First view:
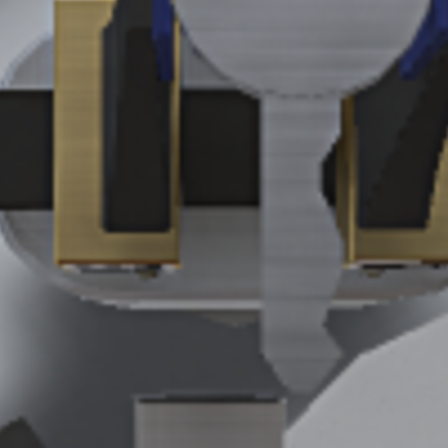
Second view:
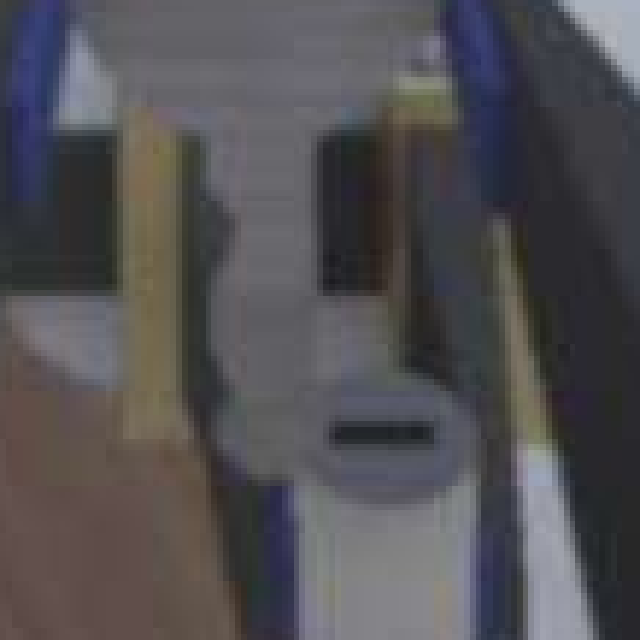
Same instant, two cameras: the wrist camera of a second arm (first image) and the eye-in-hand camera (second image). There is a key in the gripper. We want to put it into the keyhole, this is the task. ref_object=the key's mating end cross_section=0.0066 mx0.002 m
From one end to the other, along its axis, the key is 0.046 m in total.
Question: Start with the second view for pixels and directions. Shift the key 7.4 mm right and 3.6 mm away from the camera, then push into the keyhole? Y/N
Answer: No. Tilt the key's rear end 3° away from the camera, pivoting on its tip. Then make that move, and guide it straight in.
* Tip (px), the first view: (302, 390)
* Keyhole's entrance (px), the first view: (209, 396)
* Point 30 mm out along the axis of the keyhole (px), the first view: (206, 21)
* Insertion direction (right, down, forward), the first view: [0.01, 1.00, -0.07]
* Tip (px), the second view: (268, 468)
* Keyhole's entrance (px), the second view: (382, 435)
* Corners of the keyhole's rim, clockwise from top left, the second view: (327, 422), (433, 422), (438, 448), (329, 448)
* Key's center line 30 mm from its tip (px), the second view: (256, 40)
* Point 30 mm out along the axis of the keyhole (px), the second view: (382, 5)
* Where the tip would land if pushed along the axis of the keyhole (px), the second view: (268, 471)
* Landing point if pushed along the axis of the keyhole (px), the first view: (302, 393)
